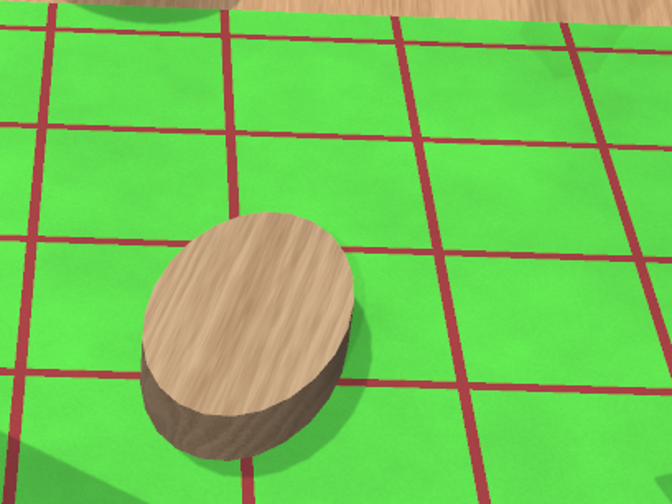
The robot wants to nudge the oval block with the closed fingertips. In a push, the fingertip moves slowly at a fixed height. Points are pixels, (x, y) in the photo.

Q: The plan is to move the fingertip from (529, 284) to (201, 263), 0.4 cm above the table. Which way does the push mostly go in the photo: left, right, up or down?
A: left

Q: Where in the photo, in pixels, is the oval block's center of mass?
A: (248, 329)

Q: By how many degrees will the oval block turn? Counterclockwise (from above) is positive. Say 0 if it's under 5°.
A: 44
